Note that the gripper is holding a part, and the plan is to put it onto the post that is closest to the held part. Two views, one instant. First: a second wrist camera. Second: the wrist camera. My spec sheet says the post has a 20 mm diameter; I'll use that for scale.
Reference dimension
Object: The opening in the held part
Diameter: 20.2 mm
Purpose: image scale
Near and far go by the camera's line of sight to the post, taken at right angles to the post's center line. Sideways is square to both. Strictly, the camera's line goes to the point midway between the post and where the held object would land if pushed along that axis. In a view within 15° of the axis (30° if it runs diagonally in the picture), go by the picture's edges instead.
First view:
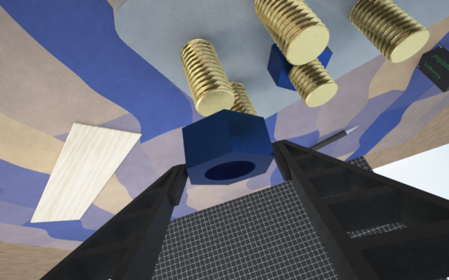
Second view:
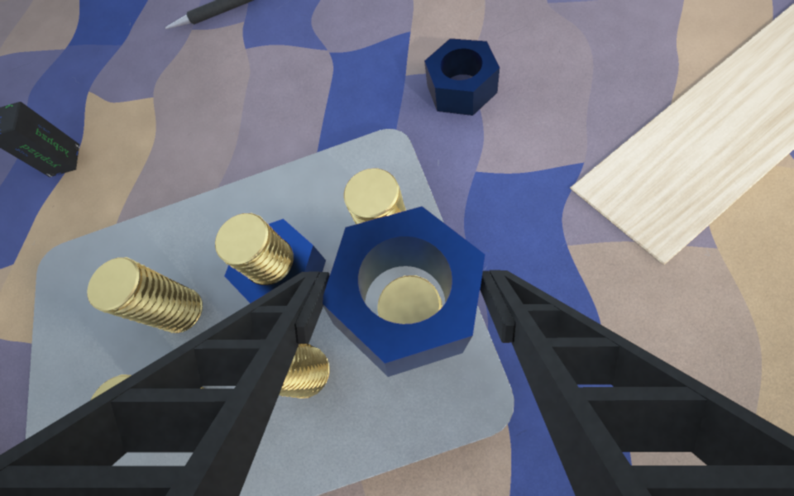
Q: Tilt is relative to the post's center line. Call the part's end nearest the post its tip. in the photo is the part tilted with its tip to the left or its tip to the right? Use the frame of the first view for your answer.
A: right
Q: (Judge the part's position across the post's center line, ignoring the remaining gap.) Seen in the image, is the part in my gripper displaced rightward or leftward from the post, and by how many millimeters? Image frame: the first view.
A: Leftward, 1.6 mm
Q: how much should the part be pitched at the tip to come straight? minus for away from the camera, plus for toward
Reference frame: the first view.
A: -3°
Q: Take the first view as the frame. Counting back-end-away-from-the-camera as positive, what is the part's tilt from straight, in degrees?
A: 3 degrees
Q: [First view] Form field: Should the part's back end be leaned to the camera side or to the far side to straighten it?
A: The back end should be leaned 3° to the camera side.
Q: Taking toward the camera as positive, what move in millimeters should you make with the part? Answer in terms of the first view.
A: -4.6 mm
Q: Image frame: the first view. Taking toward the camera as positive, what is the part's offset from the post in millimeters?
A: 4.6 mm
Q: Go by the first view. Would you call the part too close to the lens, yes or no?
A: Yes
